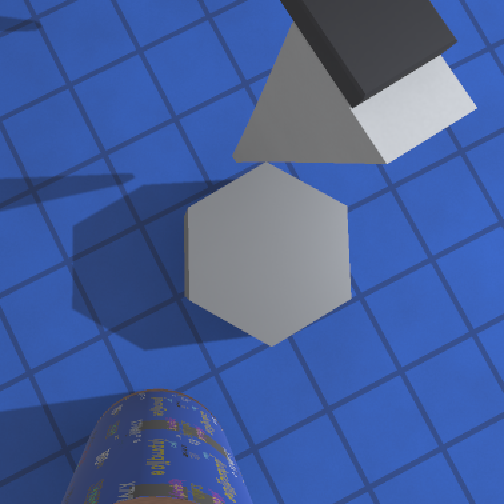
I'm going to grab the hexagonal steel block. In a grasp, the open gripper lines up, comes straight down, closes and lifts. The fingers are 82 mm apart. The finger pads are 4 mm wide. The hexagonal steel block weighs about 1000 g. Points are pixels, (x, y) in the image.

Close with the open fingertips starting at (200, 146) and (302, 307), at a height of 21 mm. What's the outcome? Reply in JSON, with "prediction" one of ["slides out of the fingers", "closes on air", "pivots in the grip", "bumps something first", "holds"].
{"prediction": "bumps something first"}
